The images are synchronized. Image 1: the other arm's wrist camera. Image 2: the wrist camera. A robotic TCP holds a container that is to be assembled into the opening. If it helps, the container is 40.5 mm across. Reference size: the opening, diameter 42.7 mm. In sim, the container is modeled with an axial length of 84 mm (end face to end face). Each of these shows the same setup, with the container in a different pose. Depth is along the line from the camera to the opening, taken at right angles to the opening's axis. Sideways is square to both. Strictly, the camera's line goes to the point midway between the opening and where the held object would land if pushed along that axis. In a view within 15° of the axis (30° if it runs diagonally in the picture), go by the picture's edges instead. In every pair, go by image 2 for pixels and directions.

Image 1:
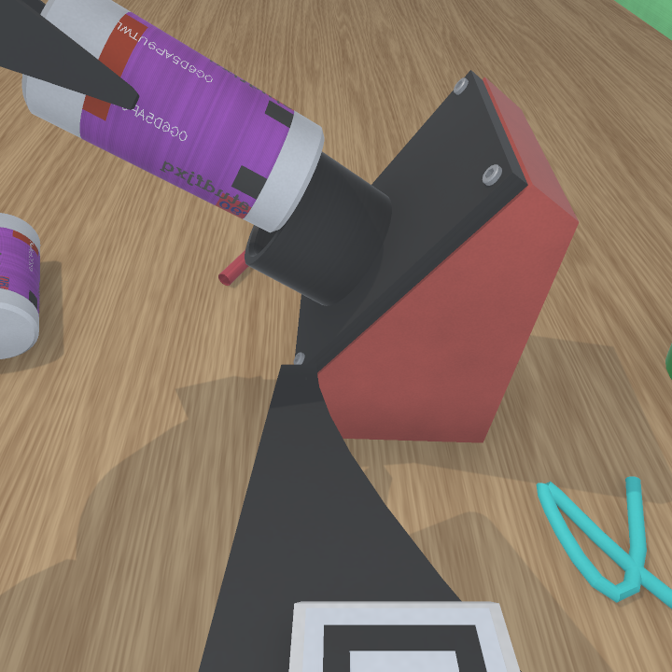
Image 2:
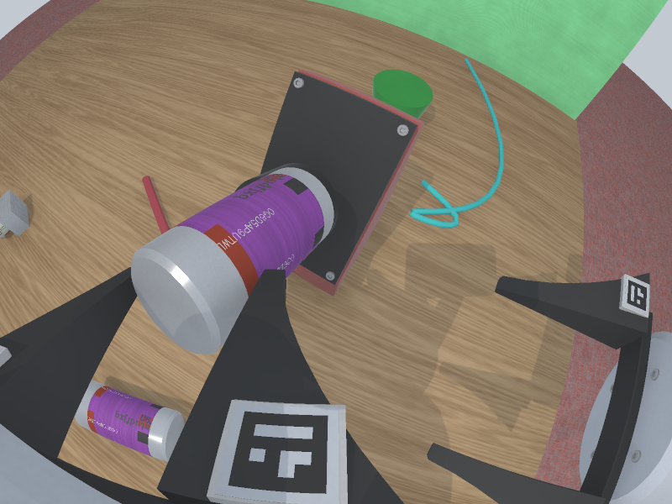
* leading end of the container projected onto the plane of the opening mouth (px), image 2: (299, 205)
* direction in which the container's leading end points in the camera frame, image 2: [0.40, -0.48, 0.79]
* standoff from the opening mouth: 1.7 mm

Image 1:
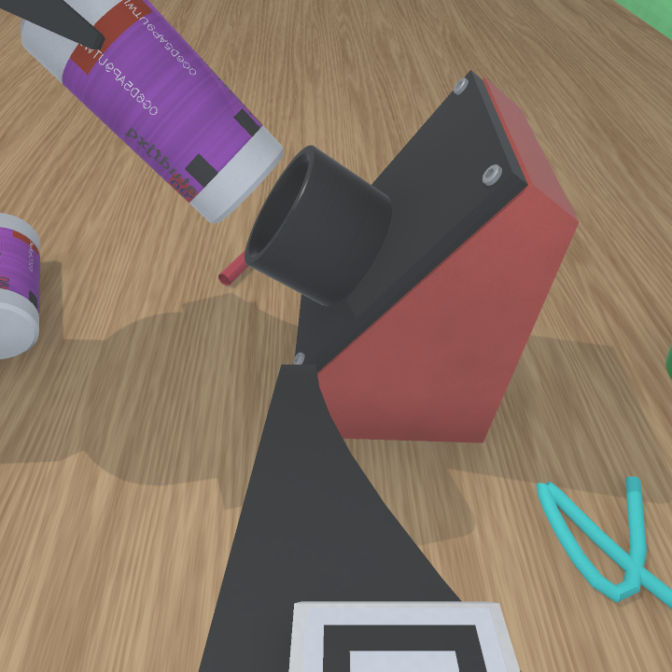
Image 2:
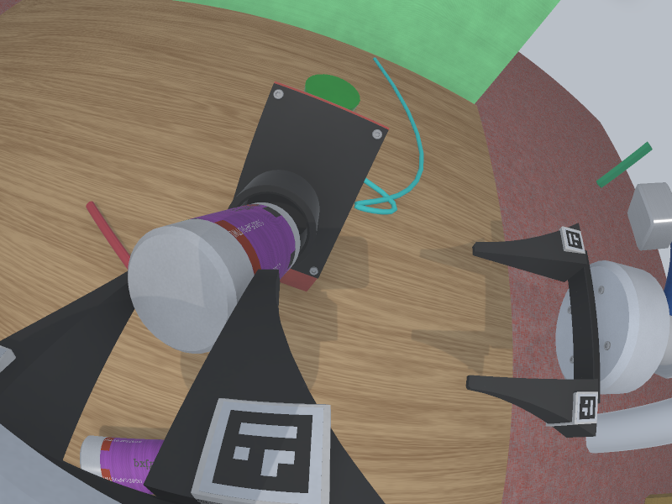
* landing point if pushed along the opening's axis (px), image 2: (268, 231)
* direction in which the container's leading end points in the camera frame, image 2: [0.11, -0.23, 0.97]
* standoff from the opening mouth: 12.1 mm

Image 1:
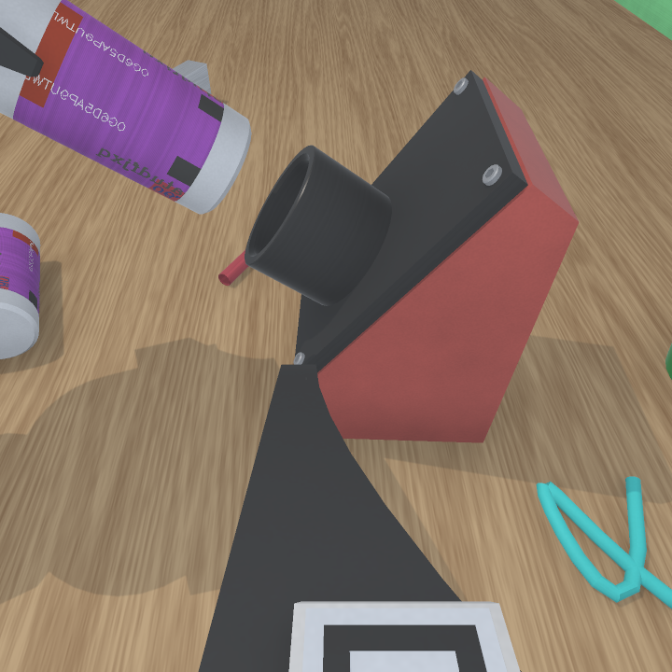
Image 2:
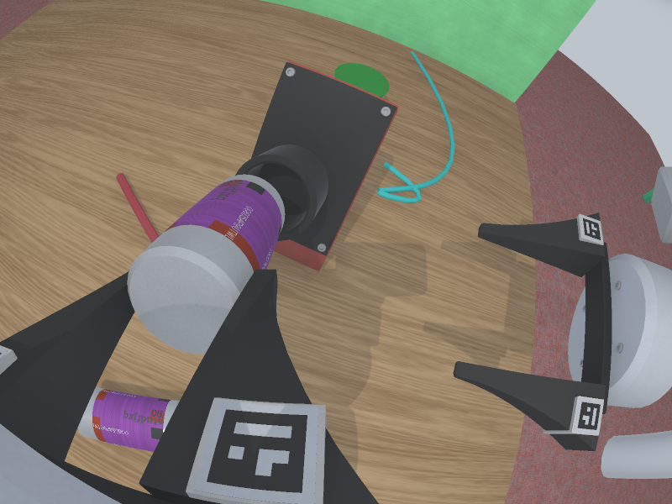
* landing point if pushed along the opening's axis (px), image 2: (263, 197)
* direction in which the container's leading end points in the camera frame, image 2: [0.00, -0.46, 0.89]
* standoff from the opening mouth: 22.9 mm

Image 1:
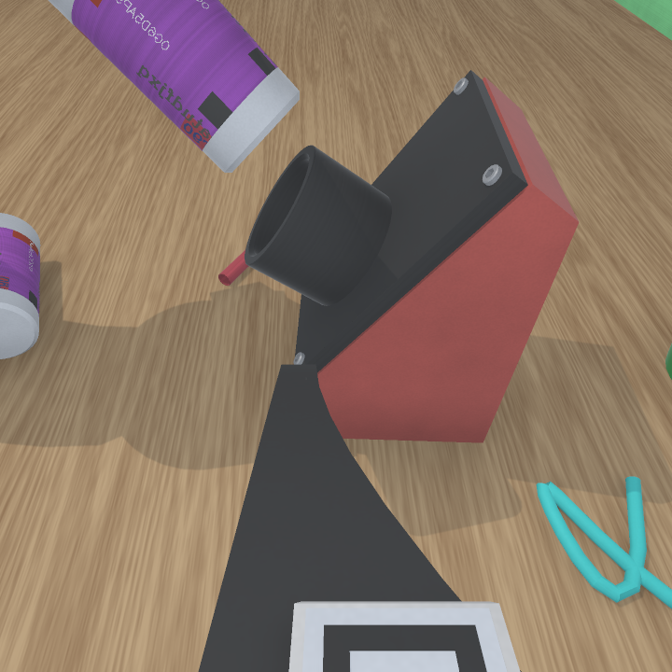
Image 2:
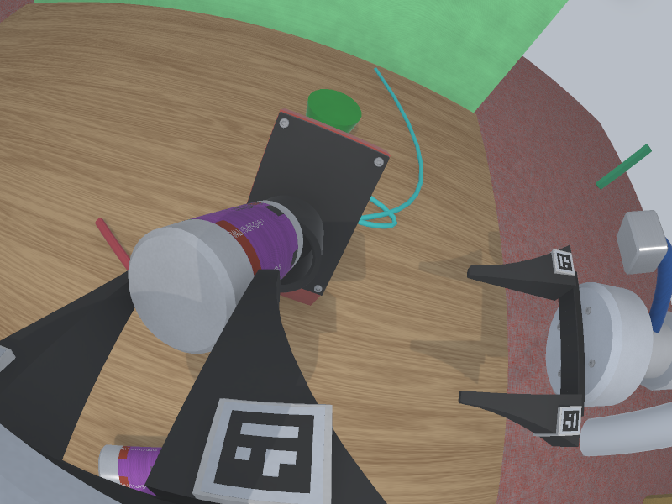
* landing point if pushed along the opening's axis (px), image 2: (272, 226)
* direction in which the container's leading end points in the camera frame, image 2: [0.14, -0.24, 0.96]
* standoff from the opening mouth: 16.7 mm
